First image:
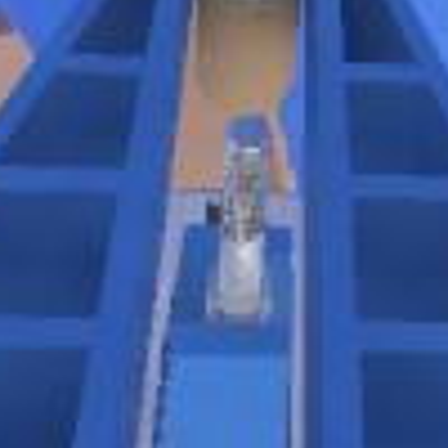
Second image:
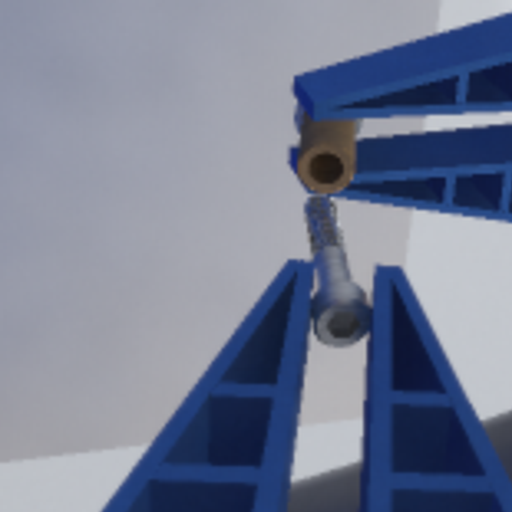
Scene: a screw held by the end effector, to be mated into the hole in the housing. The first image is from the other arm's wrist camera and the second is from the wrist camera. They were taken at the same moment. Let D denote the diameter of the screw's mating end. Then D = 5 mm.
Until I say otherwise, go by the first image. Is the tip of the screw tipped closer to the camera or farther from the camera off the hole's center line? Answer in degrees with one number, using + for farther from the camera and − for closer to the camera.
7.2

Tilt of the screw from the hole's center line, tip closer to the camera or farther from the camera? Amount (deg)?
Farther, 7.2°
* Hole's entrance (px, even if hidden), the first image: [244, 72]
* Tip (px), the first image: [248, 130]
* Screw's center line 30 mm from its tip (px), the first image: [238, 297]
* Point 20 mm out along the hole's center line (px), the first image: [237, 176]
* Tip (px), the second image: [319, 206]
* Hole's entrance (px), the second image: [325, 168]
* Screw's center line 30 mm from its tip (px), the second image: [341, 318]
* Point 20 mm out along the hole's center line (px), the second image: [322, 227]
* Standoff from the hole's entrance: 11.9 mm
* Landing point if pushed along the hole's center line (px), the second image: [321, 173]
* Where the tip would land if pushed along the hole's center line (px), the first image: [253, 66]
